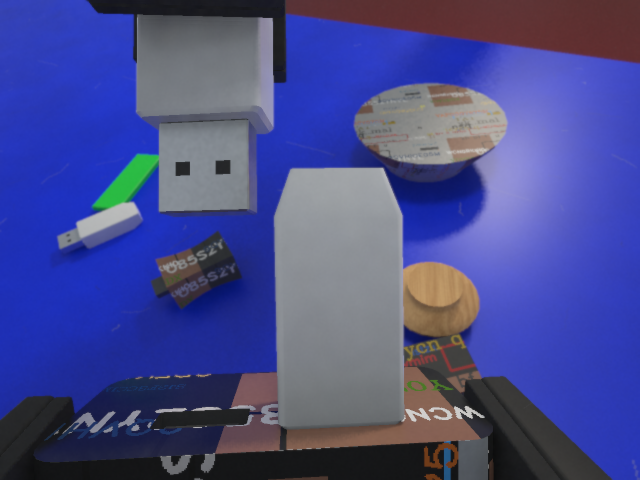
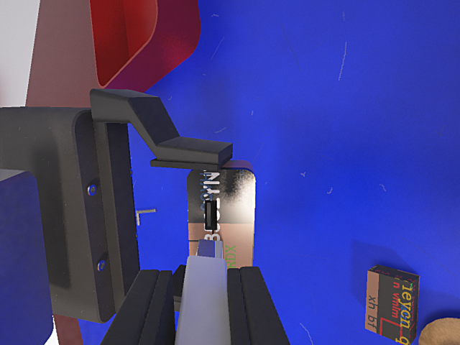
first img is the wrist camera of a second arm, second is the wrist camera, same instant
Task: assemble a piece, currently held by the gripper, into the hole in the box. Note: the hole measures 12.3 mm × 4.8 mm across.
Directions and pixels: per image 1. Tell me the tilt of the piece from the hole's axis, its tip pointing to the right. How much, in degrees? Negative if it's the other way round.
-1

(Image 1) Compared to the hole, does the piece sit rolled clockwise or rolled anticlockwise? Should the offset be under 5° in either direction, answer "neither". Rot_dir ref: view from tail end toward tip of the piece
clockwise

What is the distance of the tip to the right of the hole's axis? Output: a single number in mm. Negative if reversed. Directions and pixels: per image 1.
2

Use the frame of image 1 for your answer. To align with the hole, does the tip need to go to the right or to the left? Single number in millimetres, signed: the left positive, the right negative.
2

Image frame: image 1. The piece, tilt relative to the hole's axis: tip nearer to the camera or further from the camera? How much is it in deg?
5° nearer

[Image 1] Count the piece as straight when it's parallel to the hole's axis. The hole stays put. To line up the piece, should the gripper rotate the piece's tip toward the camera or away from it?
Rotate the tip 5° away from the camera.
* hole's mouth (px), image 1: [202, 418]
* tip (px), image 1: [209, 214]
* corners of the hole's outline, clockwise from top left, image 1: [161, 412], [250, 408], [246, 424], [148, 429]
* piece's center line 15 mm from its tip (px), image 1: [209, 103]
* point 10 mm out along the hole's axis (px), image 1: [200, 344]
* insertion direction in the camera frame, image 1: [0.02, 1.00, 0.03]
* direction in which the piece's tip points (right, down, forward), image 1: [0.02, 1.00, -0.06]
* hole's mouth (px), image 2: [210, 215]
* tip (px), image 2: [204, 257]
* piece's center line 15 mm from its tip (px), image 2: [202, 291]
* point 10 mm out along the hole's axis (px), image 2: [208, 226]
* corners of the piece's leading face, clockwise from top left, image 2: [199, 238], [214, 240], [209, 276], [193, 274]
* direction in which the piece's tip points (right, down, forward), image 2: [-0.06, -0.27, 0.96]
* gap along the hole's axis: 27 mm
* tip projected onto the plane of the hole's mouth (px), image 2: [212, 218]
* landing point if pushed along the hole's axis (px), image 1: [214, 415]

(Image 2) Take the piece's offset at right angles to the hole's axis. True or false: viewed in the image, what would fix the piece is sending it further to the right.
False

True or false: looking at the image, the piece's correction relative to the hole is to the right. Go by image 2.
False
